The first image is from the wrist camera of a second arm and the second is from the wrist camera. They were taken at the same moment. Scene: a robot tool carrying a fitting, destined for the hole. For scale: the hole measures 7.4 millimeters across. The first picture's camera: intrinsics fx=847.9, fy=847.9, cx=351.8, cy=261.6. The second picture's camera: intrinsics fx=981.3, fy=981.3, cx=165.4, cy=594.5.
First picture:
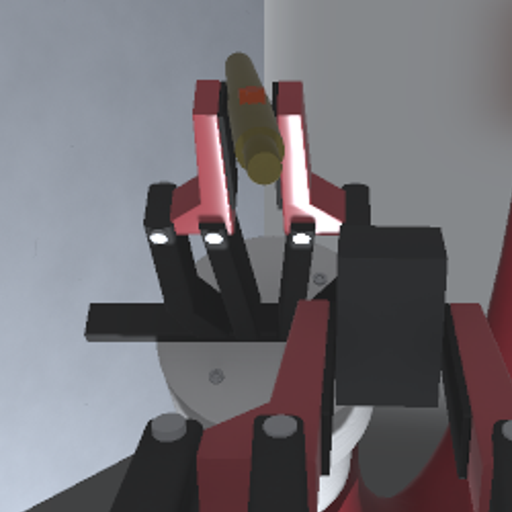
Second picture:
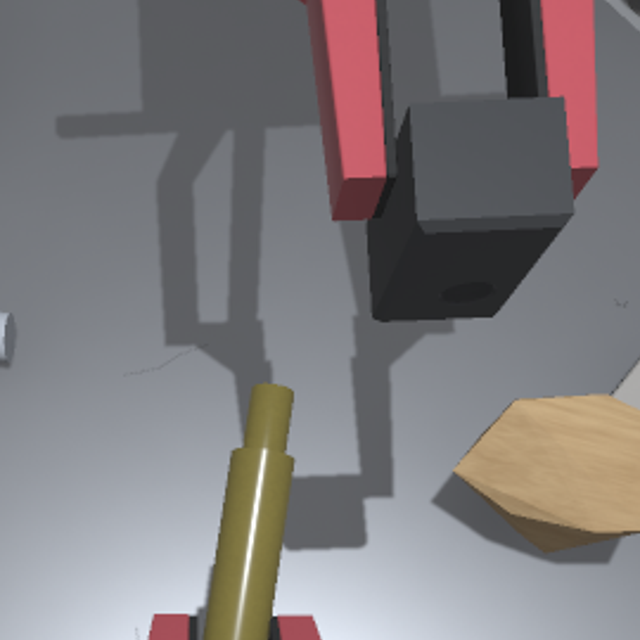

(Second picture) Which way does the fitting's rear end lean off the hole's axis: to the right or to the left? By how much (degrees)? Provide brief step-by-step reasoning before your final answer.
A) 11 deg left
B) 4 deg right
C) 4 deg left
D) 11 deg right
Tip at [273, 390]
30 mm back along its center line: [245, 572]
If it were straight, that would be at [281, 574]
The difference has a component of 36.4 px to the left
At about 6.3 px/mm, that's 36.4 / 6.3 = 5.8 mm
Its rear end leans asin(5.8 / 30) = 11° that way, so its tip points to the right
Answer: A
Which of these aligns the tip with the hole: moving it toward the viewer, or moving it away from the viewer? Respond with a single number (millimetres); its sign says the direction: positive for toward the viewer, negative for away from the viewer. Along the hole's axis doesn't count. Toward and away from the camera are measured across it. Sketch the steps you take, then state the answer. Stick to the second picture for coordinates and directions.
The second picture: tip at [273, 390], hole at [467, 294]
The first picture: tip at [264, 168], hole at [398, 272]
Let g be the gap along the axis, d the offset away from the second picture's camera, and s the offset to the right in the second picture
s ≈ -29.6 mm
In the second picture it looks 10.1 mm out along the axis: 0.93 g + 0.37 d + 0.04 s = 10.1
In the first picture it looks 22.4 mm out along the axis: 0.42 g + 0.86 d - 0.28 s = 22.4
Solving: g = 7.0 mm, d = 13.0 mm
Answer: 13.0
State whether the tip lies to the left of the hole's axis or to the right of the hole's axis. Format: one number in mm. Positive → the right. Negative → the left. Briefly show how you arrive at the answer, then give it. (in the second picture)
Tip at [273, 390], hole at [467, 294]
Gap along the axis ≈ 6.9 mm
Pushed straight in, it lands at [271, 349]
Its miss has a component of 198.9 px to the left
Scale that way ≈ 6.72 px/mm
Offset = 198.9 / 6.72 = 29.6 mm
Answer: -29.6
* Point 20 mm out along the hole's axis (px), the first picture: [395, 234]
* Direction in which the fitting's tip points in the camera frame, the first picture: [0.18, 0.44, -0.88]
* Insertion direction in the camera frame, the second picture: [-0.03, -0.99, 0.12]
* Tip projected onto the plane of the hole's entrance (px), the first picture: [260, 179]
